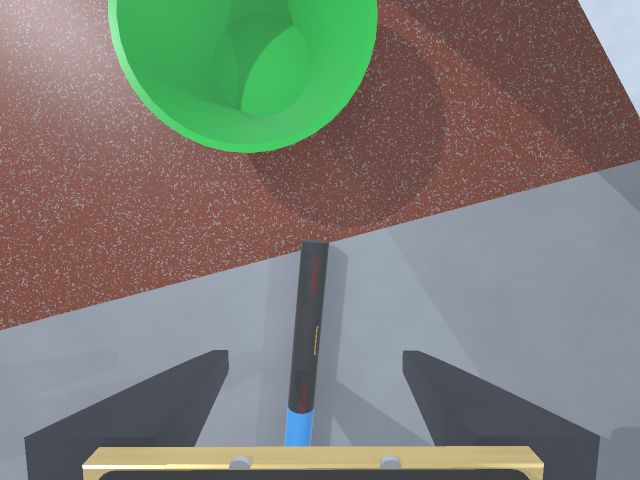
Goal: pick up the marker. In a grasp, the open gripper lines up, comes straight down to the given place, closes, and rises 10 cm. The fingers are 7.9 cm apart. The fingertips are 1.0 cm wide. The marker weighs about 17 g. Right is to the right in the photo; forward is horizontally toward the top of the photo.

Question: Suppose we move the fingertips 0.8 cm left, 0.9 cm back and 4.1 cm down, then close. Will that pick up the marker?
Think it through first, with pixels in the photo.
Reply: Open fingertips: (236, 339) and (368, 339)
Their height above the table: 0.7 cm
Way in: clear.
The fingers overlap it by 0.9 cm from their tips.
Width at the pads: 1.5 cm
Once gripped, the pads press on it head-on.
Weight: about 17 g
Center of mass: (305, 358), 1.1 cm horizontally from the middle of where it's gripped
The pads can hold that.
Answer: Yes
